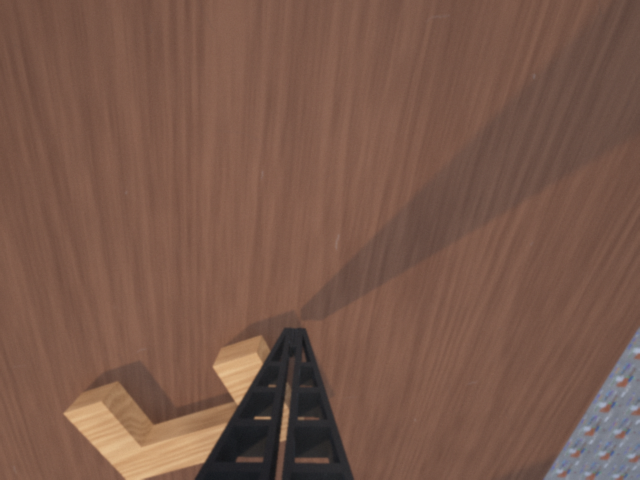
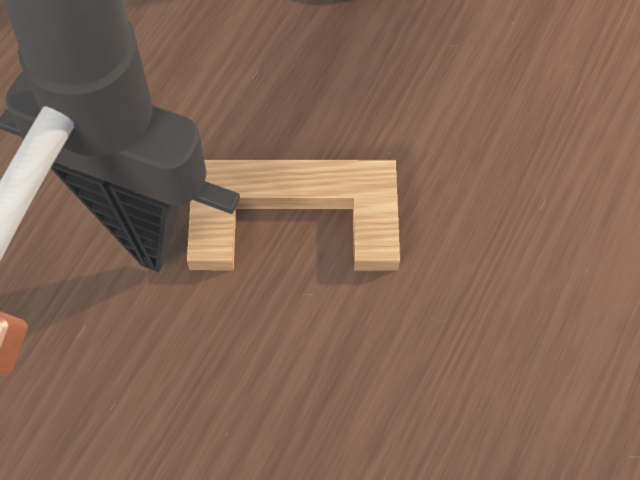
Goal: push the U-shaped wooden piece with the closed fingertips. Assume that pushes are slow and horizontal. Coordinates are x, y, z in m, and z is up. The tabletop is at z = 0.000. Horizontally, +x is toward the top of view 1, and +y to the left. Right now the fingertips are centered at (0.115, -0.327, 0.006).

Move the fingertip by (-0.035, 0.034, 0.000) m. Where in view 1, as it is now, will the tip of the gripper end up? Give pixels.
(238, 383)

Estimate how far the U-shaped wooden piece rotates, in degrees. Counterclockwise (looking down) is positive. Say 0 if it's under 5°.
0
